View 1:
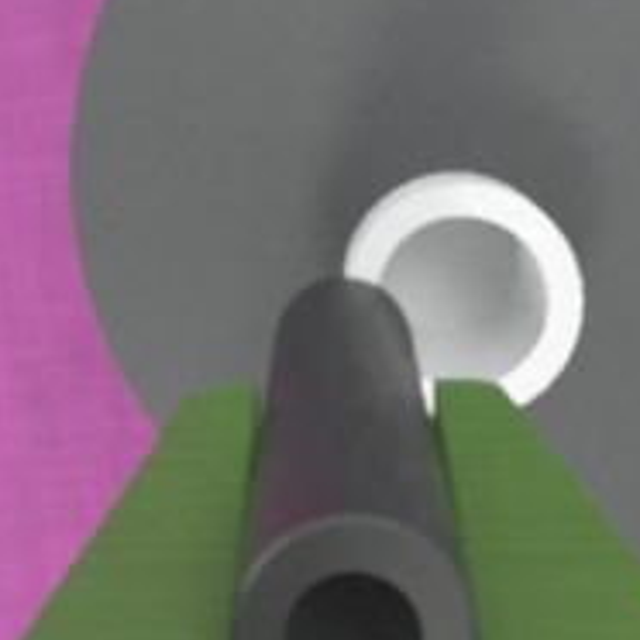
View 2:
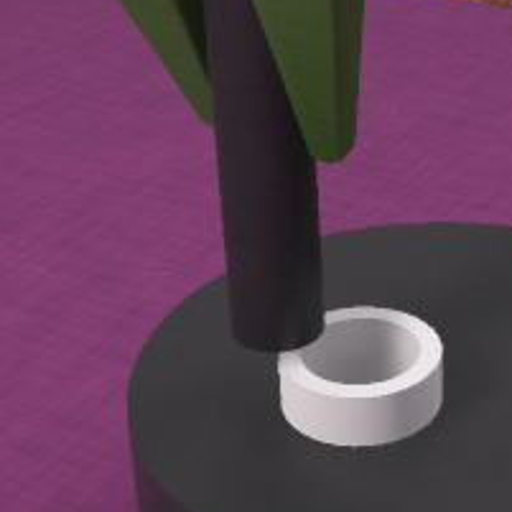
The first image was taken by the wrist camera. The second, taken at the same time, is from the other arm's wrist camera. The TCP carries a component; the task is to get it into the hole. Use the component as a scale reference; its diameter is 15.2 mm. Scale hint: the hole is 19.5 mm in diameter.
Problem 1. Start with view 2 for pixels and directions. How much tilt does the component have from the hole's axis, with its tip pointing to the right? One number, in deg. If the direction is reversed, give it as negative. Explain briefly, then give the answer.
Tip at x=278, y=326
50 mm back along its center line: x=258, y=43
If it were straight, that would be at x=261, y=43
The difference has a component of 2.8 px to the left
At about 6.77 px/mm, that's 2.8 / 6.77 = 0.4 mm
Its tail end leans asin(0.4 / 50) = 0° that way
Answer: 0

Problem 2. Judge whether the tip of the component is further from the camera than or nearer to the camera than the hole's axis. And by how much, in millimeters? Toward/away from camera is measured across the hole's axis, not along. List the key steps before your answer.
View 2: tip at x=278, y=326, hole at x=360, y=350
View 1: tip at x=343, y=344, hole at x=462, y=301
Let g be the gap along the axis, d the offset away from view 2's camera, and s the offset to the right in view 2
s ≈ -13.0 mm
In view 2 it looks 4.4 mm out along the axis: 0.83 g + 0.55 d + 0.02 s = 4.4
In view 1 it looks -1.0 mm out along the axis: 0.23 g - 0.94 d - 0.27 s = -1.0
Solving: g = 2.1 mm, d = 5.3 mm
Answer: 5.3 mm further

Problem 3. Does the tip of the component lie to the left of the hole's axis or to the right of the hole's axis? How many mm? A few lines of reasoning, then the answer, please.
Tip at x=278, y=326, hole at x=360, y=350
Gap along the axis ≈ 2.0 mm
Pushed straight in, it lands at x=279, y=337
Its miss has a component of 80.3 px to the left
Scale that way ≈ 6.18 px/mm
Offset = 80.3 / 6.18 = 13.0 mm
Answer: 13.0 mm left
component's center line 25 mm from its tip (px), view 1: x=345, y=411
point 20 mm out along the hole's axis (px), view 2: x=356, y=243
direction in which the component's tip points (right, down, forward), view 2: [0.00, 0.89, 0.46]
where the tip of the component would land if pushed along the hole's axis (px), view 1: x=342, y=340
